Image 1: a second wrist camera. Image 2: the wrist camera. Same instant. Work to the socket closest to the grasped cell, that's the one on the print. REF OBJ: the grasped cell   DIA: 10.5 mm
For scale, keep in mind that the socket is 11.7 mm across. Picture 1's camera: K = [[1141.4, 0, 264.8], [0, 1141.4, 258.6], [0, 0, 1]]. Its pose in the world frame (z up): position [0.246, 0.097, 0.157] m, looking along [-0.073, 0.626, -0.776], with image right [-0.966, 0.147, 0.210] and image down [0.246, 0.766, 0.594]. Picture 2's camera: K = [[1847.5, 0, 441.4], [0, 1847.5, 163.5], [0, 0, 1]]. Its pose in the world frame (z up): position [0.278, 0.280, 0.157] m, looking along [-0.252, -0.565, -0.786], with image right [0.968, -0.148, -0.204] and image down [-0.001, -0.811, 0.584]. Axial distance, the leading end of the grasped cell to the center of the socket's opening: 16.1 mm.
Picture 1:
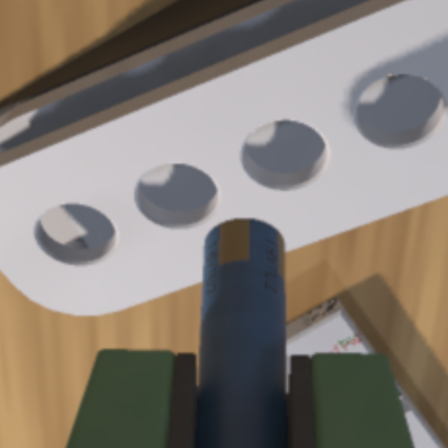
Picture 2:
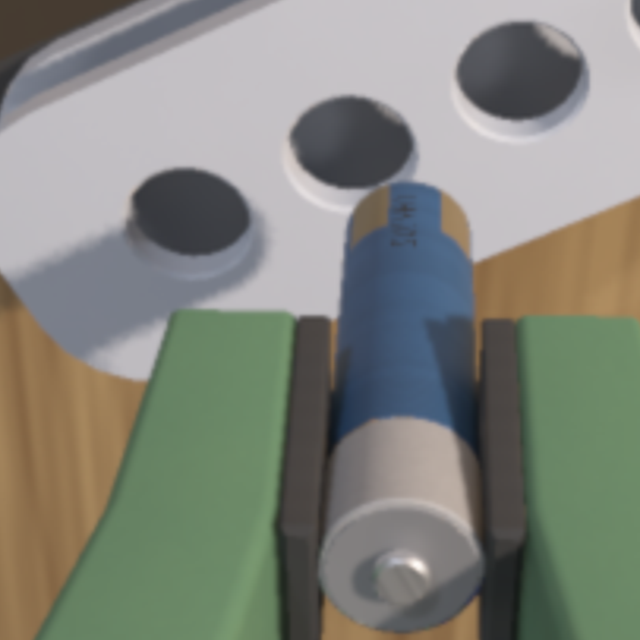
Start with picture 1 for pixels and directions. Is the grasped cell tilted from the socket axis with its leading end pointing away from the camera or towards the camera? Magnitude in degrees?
Towards, 4.7 deg
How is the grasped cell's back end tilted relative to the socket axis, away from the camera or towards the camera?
Away
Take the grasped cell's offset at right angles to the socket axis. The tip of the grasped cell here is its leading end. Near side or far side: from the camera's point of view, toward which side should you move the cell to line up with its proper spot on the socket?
Near side
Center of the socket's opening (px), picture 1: (285, 155)
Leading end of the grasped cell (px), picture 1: (244, 243)
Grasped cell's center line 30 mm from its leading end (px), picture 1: (241, 440)
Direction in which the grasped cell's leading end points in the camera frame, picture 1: [0.00, -0.74, 0.67]
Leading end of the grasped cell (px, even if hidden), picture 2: (408, 235)
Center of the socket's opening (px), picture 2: (350, 155)
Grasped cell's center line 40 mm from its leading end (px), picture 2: (402, 531)
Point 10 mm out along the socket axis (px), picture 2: (346, 213)
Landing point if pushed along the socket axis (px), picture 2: (409, 138)
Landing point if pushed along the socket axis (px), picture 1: (246, 165)
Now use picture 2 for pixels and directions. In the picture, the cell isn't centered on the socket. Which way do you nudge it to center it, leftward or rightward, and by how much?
Leftward, 5 mm
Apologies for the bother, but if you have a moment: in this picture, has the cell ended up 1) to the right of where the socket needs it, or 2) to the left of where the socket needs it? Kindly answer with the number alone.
1
